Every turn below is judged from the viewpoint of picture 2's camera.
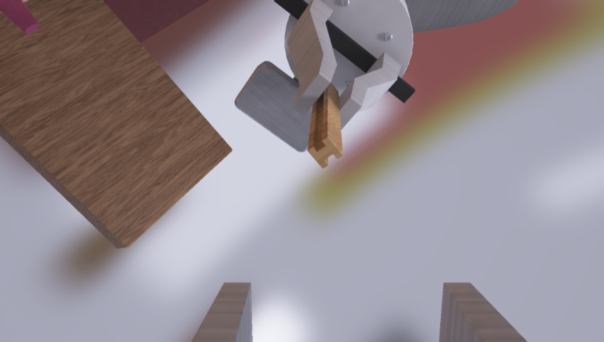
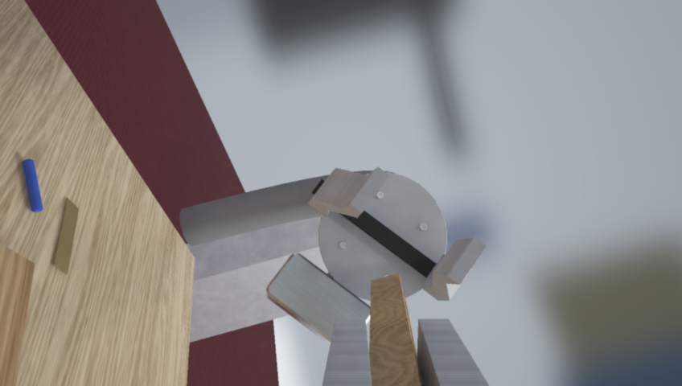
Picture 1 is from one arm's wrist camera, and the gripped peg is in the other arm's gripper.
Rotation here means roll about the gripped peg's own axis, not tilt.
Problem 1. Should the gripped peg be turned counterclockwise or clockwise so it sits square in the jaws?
Clockwise
